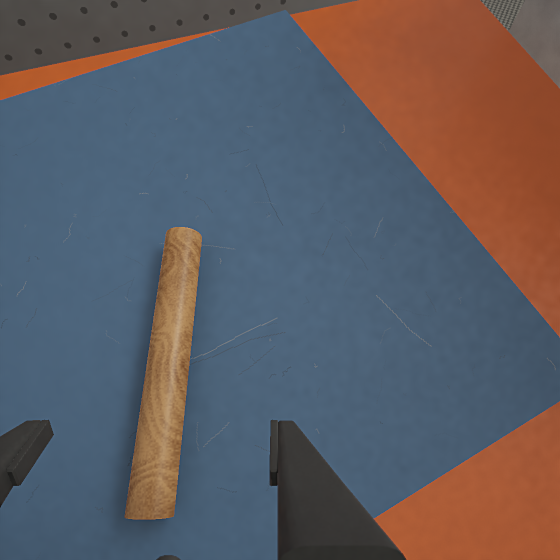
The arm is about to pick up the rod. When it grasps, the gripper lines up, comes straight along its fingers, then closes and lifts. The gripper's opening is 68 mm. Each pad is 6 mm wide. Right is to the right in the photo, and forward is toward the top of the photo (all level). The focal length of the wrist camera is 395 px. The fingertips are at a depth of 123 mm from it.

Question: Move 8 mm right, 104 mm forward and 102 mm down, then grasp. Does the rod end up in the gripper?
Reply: No.

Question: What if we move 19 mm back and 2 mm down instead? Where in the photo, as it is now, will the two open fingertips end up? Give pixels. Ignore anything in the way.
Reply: [40, 497] and [270, 497]

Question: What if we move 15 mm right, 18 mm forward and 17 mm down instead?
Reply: [130, 378] and [313, 379]

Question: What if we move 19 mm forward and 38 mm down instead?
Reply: [110, 386] and [272, 386]

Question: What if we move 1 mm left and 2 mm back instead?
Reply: [47, 433] and [267, 433]

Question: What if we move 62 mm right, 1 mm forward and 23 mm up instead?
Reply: [247, 415] and [507, 415]
